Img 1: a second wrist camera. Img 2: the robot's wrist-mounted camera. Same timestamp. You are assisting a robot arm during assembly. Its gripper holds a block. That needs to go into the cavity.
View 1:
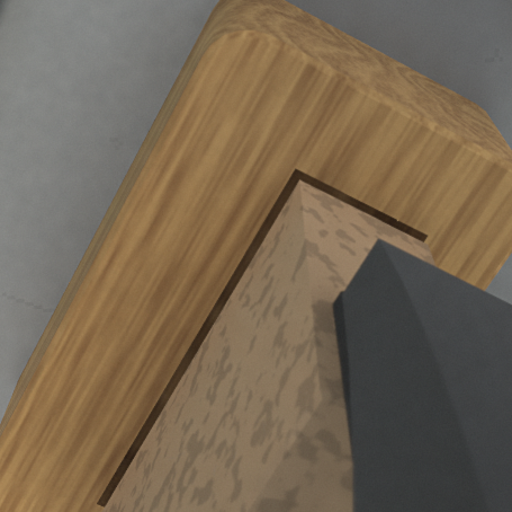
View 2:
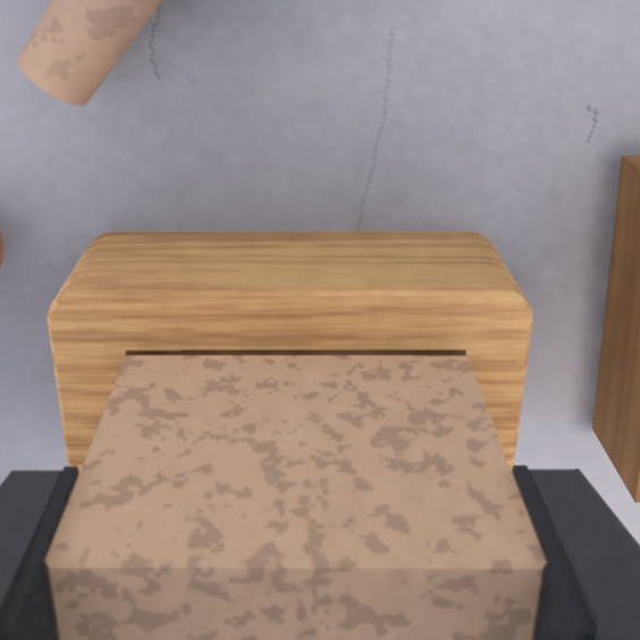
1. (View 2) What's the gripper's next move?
It's lined up and straight, so slide it straight in.

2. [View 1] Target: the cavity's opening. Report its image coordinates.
(252,377)

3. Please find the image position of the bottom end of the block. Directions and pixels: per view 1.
(254,385)

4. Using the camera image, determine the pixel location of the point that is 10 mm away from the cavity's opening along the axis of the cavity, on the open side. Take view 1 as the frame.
(251,429)

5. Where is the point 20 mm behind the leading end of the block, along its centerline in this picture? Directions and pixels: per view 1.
(253,499)

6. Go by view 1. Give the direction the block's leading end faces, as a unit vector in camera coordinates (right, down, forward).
[0.00, -0.37, 0.93]

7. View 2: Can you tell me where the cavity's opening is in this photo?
(296,397)

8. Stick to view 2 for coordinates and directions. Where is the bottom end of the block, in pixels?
(296,399)

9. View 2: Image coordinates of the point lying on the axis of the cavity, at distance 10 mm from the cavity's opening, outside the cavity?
(296,437)

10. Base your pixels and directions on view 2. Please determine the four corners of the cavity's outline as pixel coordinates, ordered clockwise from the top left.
(125,350), (466,349), (457,441), (134,442)

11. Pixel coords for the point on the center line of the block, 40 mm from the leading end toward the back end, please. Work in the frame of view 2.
(295,621)

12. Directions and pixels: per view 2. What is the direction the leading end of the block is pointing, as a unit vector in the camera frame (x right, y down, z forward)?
[0.01, -0.37, 0.93]

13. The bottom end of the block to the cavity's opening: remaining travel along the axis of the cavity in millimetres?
1 mm

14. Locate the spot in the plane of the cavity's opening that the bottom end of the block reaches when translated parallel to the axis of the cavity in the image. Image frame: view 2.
(296,395)

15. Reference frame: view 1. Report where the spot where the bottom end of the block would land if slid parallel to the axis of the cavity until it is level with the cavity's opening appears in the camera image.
(254,379)
